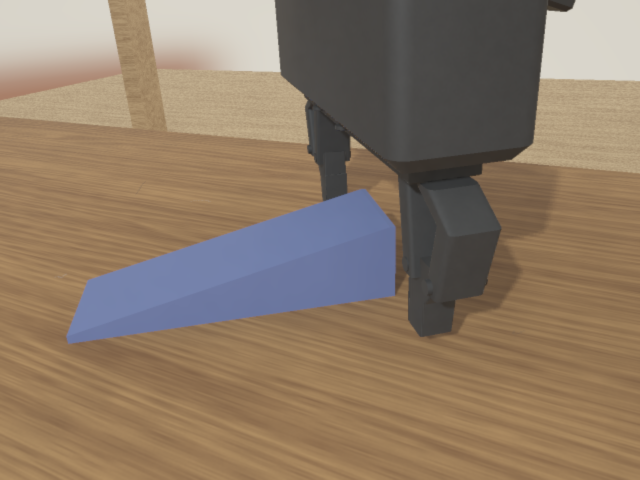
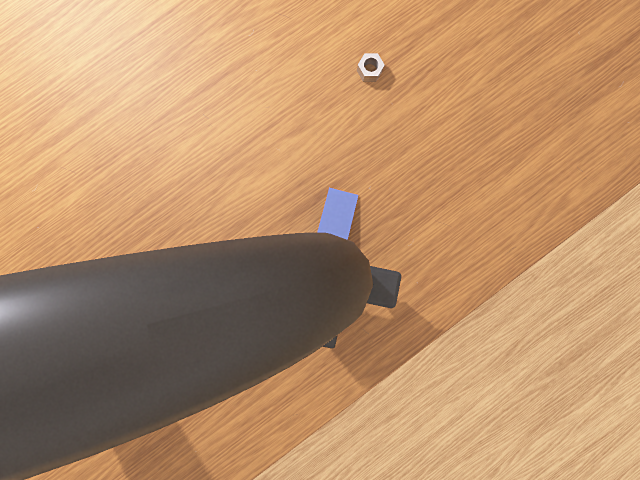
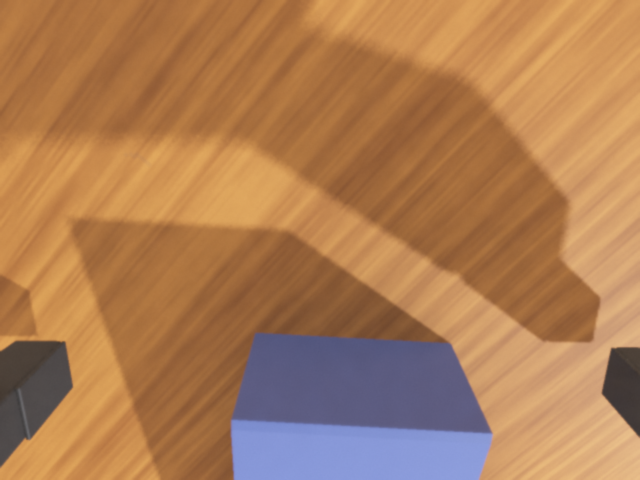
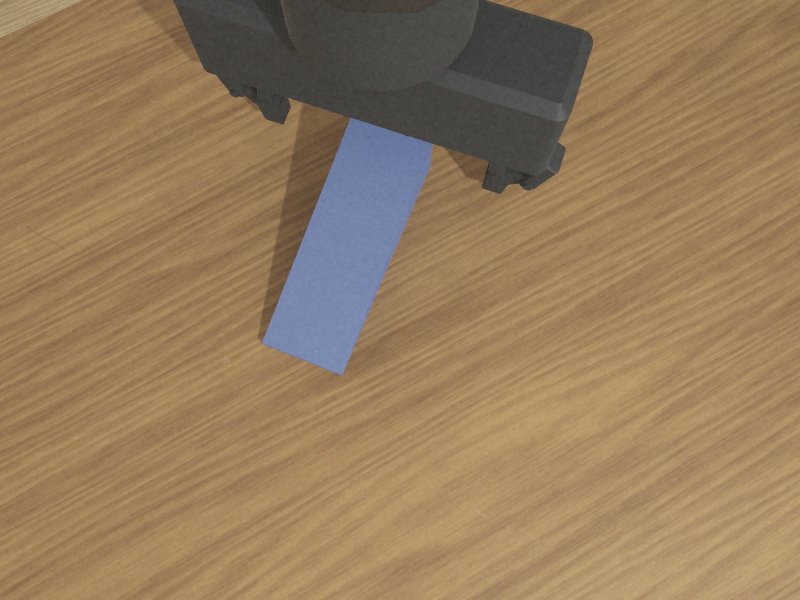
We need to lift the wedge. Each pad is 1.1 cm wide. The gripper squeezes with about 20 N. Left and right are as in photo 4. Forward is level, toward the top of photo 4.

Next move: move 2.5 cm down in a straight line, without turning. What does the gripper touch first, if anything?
The table
